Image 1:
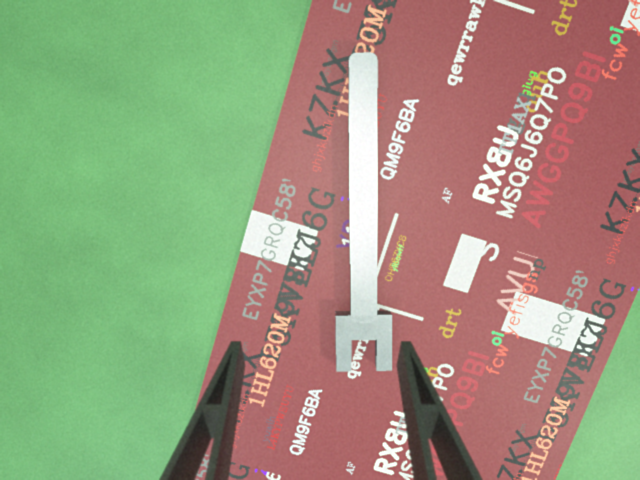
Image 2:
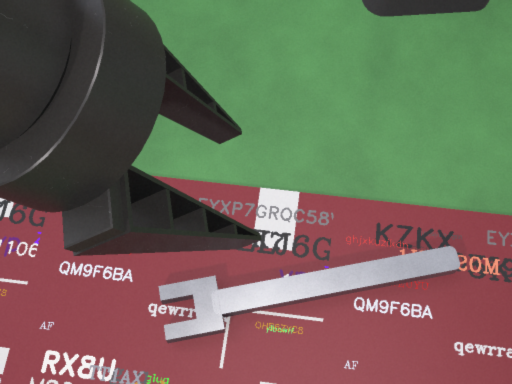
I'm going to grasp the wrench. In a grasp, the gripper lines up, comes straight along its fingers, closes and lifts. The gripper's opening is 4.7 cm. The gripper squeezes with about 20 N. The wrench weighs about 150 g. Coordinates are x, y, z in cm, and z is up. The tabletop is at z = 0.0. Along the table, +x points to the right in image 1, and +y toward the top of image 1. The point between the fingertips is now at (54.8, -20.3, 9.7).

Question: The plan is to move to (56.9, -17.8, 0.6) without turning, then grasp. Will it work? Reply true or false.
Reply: true

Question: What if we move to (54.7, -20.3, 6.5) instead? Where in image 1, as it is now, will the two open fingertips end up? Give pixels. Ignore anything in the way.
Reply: (257, 318) and (381, 318)

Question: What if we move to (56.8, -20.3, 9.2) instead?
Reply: (310, 347) and (460, 347)

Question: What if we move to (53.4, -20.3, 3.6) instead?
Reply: (236, 296) and (342, 296)

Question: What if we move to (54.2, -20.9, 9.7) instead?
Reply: (224, 371) and (378, 371)

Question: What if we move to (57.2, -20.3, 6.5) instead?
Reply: (323, 318) and (447, 318)

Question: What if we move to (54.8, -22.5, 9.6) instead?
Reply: (245, 418) and (396, 418)

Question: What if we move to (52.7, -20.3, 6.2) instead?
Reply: (205, 315) and (327, 315)

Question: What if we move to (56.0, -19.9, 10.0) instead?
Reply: (281, 342) and (441, 342)
